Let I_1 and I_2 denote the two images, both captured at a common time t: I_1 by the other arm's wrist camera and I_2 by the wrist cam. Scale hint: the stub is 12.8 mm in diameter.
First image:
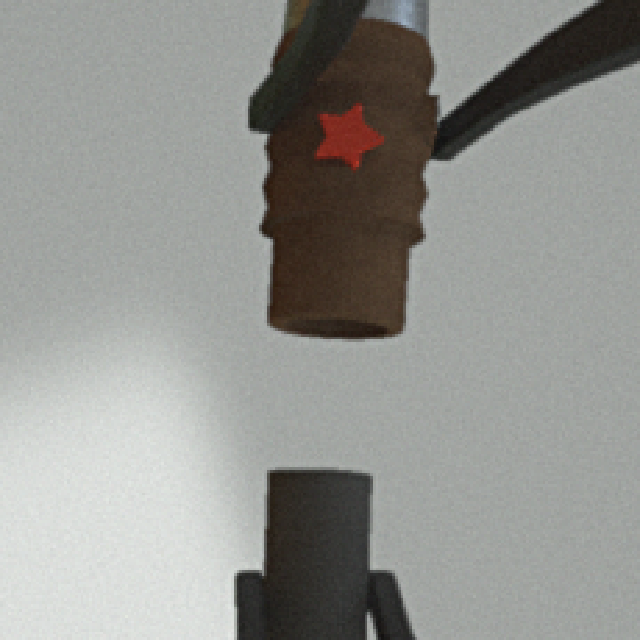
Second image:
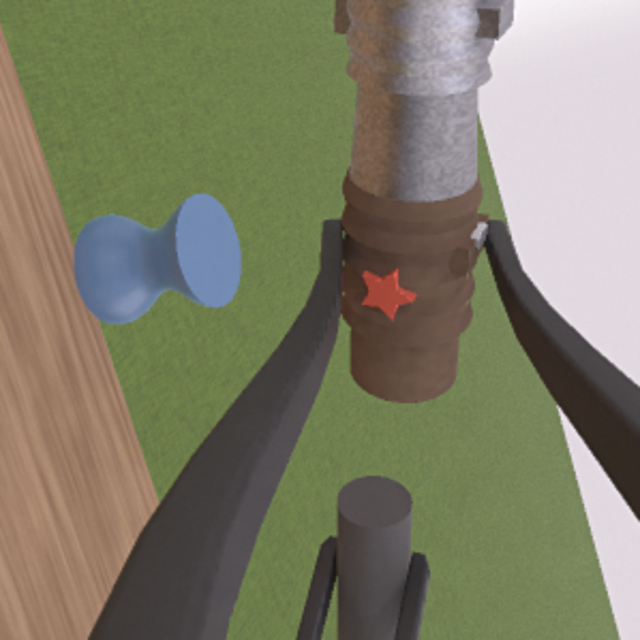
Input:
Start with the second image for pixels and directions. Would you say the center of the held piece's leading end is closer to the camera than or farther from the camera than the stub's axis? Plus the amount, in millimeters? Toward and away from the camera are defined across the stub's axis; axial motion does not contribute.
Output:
Farther, 9.0 mm

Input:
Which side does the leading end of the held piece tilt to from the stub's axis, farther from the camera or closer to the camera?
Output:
Farther

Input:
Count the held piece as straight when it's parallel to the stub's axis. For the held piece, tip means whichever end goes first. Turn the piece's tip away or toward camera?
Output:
toward
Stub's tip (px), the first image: x=319, y=474
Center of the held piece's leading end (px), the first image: x=335, y=328
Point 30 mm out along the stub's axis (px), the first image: x=329, y=233
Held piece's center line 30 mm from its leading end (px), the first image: x=350, y=102
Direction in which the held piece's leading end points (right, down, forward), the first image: [-0.07, 1.00, -0.04]
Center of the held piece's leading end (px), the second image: x=402, y=370
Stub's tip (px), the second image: x=374, y=500
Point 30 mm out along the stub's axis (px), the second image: x=377, y=349
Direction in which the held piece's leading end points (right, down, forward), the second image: [-0.01, 0.91, 0.42]
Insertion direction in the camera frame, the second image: [0.00, 0.93, 0.38]
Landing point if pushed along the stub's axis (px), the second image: x=399, y=467
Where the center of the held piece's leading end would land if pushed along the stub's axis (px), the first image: x=329, y=483

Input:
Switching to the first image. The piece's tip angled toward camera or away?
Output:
away

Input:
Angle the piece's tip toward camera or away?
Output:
toward
